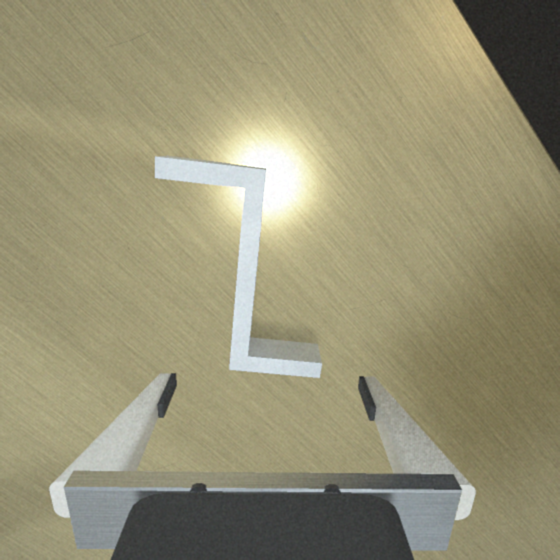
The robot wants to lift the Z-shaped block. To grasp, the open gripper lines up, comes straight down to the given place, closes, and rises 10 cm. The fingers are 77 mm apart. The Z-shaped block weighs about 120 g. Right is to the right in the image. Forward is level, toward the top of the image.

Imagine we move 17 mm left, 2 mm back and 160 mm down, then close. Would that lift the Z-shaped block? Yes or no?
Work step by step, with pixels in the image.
Open fingertips: (203, 268) and (295, 270)
Their height above the table: 11 mm
Way in: clear.
The fingers overlap it by 23 mm from their tips.
Width at the pads: 14 mm
Once gripped, the pads press on it about 5° from head-on.
Weight: about 120 g
Center of mass: (247, 272), 1 mm horizontally from the middle of where it's gripped
The pads can hold that.
Answer: Yes
